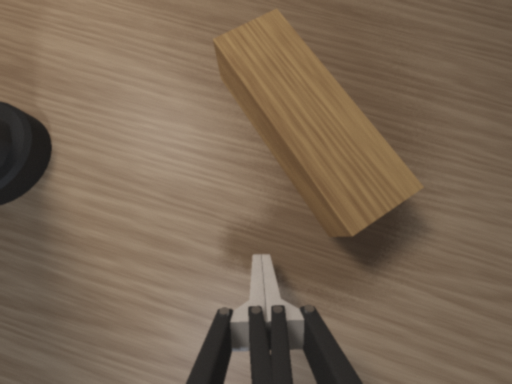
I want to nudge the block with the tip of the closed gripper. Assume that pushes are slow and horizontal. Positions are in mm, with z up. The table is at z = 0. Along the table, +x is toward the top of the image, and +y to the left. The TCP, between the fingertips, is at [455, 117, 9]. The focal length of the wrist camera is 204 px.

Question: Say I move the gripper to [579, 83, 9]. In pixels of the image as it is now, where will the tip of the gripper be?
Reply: [298, 118]

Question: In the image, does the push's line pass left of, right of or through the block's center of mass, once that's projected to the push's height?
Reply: Through it

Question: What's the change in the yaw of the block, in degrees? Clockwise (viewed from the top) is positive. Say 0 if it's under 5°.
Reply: 0
